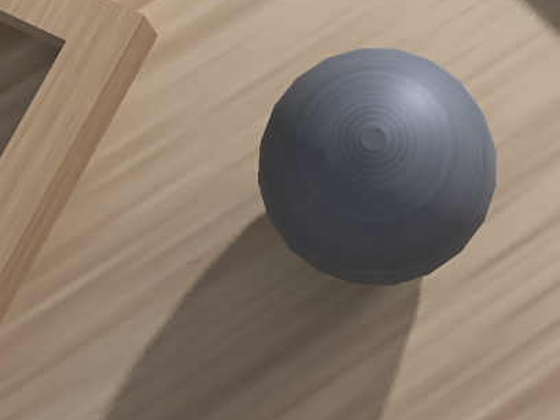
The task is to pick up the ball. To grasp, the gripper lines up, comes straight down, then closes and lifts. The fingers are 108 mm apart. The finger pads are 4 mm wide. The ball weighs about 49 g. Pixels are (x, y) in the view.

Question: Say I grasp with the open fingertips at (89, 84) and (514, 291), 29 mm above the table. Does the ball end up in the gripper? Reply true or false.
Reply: true
